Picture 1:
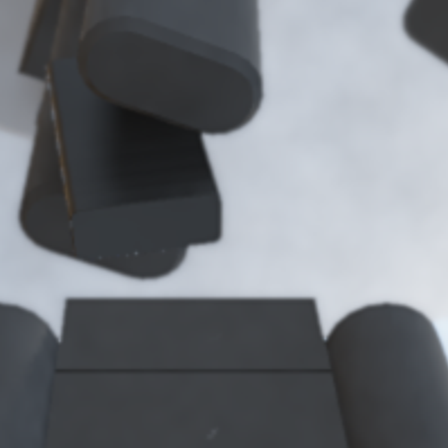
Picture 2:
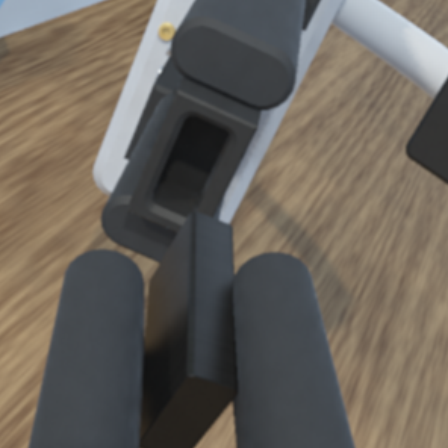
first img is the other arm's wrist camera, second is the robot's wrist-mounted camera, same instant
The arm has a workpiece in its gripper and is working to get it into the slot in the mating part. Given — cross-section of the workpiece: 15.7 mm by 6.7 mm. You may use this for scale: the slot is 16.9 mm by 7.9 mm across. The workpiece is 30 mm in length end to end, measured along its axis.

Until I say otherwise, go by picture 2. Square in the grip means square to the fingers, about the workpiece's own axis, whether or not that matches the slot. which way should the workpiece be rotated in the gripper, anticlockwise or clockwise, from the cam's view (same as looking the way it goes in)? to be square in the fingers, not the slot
anticlockwise
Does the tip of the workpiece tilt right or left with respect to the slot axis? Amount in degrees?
10° left
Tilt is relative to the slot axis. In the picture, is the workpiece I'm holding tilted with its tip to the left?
Yes
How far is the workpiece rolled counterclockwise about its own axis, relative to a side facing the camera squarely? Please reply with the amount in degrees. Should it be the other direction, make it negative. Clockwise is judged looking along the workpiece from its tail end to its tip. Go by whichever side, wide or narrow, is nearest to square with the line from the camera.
-24
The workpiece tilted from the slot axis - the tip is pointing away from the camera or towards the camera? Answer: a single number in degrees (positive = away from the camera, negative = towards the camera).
-10
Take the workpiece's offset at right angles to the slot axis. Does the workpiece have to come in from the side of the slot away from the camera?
Yes
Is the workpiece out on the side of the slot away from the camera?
Yes
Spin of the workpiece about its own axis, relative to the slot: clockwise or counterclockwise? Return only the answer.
clockwise
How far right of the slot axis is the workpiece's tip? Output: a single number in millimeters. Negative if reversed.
+4
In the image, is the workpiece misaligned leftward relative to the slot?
No
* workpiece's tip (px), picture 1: (147, 228)
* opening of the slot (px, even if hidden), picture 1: (189, 358)
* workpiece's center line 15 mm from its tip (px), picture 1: (129, 146)
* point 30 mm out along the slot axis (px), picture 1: (184, 215)
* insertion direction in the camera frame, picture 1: [0.00, 0.52, -0.85]
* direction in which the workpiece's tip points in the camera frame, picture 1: [0.15, 0.67, -0.73]
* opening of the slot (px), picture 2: (189, 171)
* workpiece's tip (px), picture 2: (189, 256)
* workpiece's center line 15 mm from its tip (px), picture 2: (187, 331)
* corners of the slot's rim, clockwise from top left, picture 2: (186, 114), (233, 135), (191, 223), (147, 204)
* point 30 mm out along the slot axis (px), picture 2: (156, 263)
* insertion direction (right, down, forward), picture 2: [0.15, -0.51, 0.84]
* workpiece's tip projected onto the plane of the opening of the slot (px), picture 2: (205, 203)
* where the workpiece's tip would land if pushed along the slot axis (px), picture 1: (146, 316)
